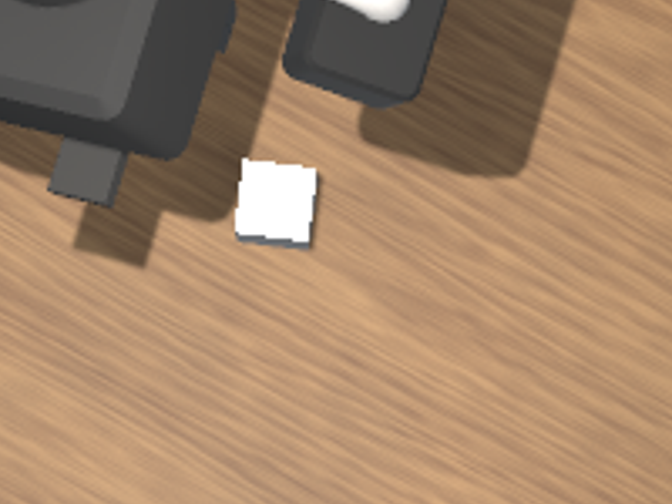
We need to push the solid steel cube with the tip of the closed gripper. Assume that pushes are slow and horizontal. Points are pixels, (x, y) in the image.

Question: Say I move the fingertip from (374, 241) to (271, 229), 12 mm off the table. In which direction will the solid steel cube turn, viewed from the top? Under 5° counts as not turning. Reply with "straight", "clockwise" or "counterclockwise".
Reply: clockwise

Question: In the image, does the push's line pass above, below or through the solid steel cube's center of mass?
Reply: Below it

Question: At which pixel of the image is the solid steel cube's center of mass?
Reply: (276, 205)

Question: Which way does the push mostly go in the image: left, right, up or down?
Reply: left
